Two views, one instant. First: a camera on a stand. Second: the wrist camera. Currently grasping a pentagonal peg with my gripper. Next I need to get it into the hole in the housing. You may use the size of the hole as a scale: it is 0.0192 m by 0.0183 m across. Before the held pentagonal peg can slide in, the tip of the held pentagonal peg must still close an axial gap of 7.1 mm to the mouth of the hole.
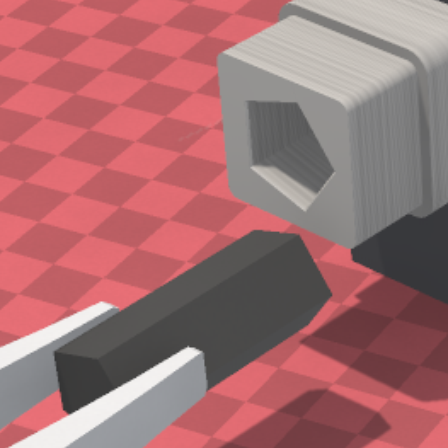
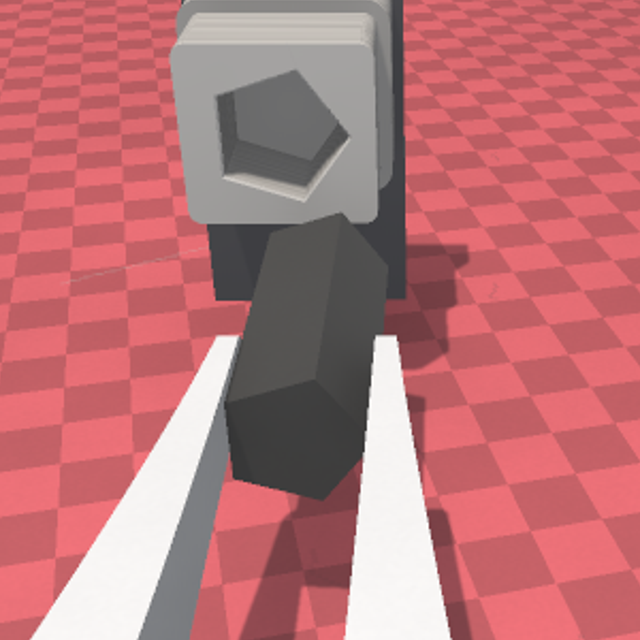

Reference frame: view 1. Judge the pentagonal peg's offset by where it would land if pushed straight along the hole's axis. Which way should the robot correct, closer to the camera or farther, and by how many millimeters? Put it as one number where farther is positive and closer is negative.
-6.4 mm
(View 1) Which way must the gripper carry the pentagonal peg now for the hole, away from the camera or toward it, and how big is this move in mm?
Toward the camera, 6.4 mm.
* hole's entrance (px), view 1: [286, 151]
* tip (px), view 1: [290, 274]
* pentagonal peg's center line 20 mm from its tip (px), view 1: [198, 332]
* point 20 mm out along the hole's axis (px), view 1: [194, 204]
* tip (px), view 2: [324, 266]
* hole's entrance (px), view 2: [278, 137]
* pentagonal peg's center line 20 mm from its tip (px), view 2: [311, 340]
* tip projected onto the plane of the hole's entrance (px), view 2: [327, 244]
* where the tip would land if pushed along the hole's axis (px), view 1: [321, 254]
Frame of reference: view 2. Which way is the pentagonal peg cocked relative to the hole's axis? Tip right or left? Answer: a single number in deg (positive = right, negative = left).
0.9
